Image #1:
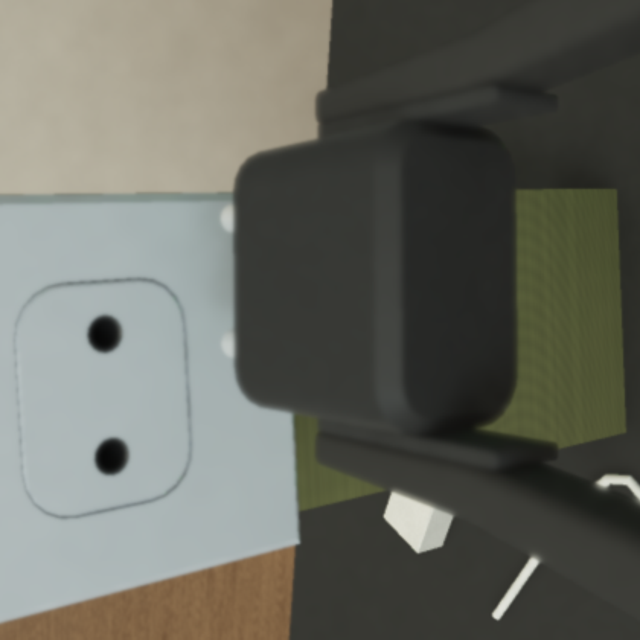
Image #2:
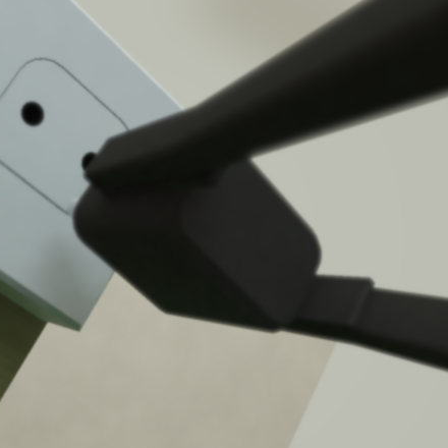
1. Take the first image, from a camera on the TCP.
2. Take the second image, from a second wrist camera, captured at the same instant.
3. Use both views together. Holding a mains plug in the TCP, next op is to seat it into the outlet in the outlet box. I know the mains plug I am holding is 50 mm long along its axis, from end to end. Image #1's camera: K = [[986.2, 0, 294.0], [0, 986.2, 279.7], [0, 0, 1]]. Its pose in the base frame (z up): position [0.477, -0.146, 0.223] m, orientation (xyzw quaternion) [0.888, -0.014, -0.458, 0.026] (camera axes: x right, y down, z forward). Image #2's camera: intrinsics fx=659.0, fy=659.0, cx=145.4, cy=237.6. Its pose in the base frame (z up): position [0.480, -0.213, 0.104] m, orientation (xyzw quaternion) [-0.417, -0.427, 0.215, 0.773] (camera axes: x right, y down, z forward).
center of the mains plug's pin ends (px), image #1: (232, 280)
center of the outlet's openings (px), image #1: (108, 395)
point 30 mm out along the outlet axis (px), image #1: (207, 417)
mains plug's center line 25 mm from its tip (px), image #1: (328, 278)
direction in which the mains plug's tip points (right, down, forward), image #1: [-0.56, 0.01, 0.83]
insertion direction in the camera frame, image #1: [-0.58, 0.00, 0.81]
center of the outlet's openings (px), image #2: (63, 139)
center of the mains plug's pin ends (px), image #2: (104, 235)
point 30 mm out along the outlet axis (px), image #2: (128, 124)
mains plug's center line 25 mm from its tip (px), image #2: (168, 236)
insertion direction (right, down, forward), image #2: [-0.54, -0.02, 0.84]
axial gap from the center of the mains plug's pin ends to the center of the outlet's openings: 11.9 mm
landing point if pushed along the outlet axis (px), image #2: (80, 234)
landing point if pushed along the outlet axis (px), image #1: (193, 280)

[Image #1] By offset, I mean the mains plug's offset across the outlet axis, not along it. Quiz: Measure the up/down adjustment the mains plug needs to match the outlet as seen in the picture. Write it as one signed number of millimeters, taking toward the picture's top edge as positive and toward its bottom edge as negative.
-19.3 mm

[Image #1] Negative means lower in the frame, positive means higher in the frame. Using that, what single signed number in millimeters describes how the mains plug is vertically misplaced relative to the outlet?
+19.3 mm

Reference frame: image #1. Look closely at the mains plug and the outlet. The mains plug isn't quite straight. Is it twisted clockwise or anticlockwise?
clockwise

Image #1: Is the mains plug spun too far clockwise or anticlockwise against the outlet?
clockwise

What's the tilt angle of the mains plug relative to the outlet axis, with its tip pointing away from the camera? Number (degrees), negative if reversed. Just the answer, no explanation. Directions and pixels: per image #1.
1

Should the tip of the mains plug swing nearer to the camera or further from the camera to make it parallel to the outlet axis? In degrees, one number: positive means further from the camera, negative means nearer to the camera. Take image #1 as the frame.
-1

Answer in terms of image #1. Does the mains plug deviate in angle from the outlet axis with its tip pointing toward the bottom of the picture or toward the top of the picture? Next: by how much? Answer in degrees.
0 degrees

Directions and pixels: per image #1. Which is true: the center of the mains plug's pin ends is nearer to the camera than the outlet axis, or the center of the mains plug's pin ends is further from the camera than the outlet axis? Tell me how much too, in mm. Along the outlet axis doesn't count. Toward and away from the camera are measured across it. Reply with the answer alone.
12.8 mm further

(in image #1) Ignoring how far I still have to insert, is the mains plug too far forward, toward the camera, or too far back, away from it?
It's too far back.
